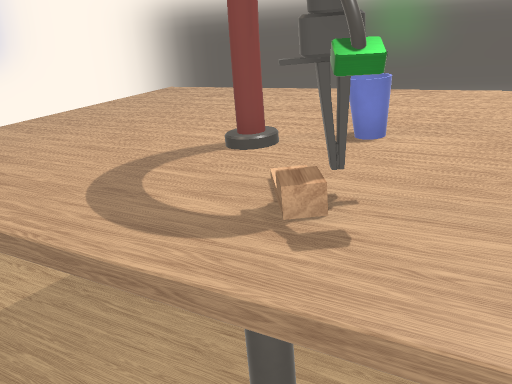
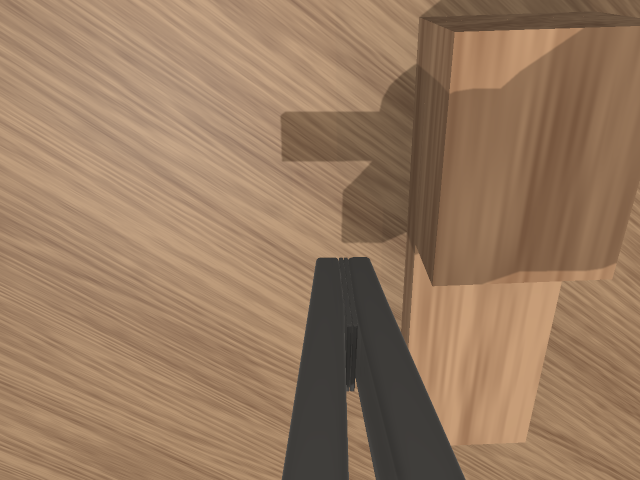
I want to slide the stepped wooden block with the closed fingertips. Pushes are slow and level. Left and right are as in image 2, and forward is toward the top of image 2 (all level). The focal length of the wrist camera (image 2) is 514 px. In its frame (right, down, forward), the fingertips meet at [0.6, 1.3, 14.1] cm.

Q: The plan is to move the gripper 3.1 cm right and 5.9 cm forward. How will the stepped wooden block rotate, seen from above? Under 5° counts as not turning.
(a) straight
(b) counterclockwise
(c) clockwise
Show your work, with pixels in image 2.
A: The push goes from [342, 287] to [488, 63].
In image 2, it goes mostly up.
The center of mass is at [496, 227]. Projected to the push's height, it's at [518, 257].
The push's line passes left of the center of mass.
Pushing up, left of the center of mass, turns it clockwise.
Answer: c
